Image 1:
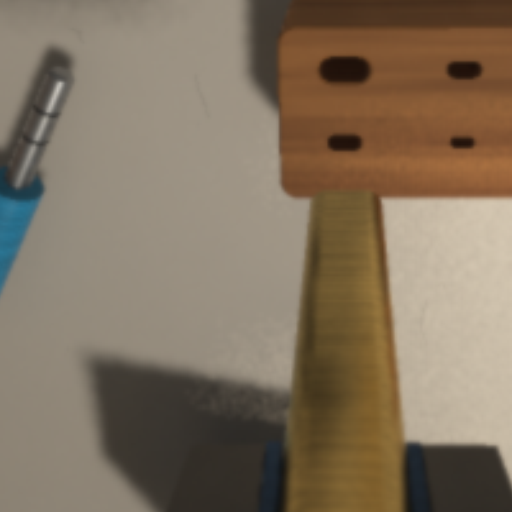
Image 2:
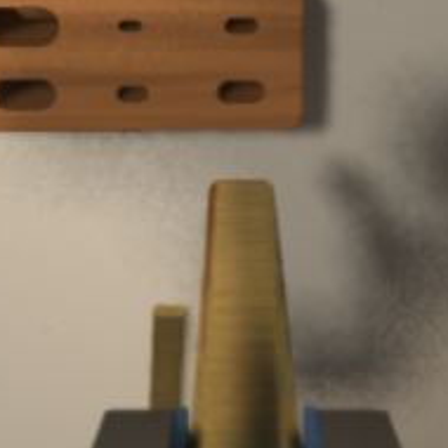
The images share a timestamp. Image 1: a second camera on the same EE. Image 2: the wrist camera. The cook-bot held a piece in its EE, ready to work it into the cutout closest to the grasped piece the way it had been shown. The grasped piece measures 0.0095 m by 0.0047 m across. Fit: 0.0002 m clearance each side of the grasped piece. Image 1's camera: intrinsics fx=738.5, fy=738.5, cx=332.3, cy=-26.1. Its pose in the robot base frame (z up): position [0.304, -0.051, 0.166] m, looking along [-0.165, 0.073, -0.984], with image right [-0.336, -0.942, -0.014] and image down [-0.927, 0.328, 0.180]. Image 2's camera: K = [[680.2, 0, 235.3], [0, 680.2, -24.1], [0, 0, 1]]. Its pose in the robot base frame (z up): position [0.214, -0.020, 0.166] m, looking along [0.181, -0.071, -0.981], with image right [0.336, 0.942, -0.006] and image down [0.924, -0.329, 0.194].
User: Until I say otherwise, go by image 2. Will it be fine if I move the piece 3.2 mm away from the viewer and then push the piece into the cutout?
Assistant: Yes. It's already straight, so go ahead.
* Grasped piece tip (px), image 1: x=346, y=206
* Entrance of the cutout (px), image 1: x=344, y=70
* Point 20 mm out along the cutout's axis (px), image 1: x=344, y=107
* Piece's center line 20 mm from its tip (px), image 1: x=345, y=299
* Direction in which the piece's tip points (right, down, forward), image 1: [0.02, -0.17, 0.99]
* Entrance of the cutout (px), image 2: x=241, y=93
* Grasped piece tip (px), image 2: x=241, y=193
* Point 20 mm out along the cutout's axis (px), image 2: x=241, y=133
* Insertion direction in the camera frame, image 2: [0.01, -0.19, 0.98]
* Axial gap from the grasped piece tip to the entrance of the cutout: 47.3 mm
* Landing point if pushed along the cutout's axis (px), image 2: x=241, y=78
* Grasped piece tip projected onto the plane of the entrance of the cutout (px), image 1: x=345, y=86
